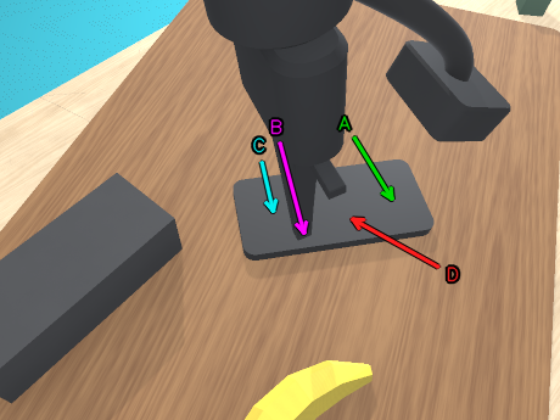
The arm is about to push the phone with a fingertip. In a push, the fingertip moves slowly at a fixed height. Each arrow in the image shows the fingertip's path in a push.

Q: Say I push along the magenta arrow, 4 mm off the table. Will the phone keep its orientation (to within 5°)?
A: No
